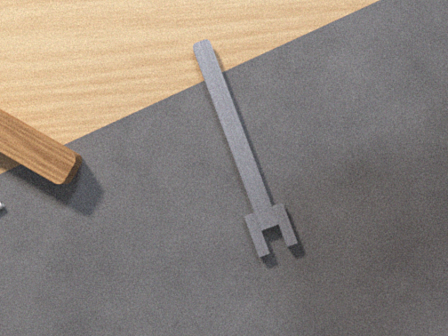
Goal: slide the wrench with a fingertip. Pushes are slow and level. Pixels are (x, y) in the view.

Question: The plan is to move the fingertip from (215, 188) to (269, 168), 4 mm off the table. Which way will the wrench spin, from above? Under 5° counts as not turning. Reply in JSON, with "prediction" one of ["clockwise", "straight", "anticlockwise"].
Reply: {"prediction": "anticlockwise"}
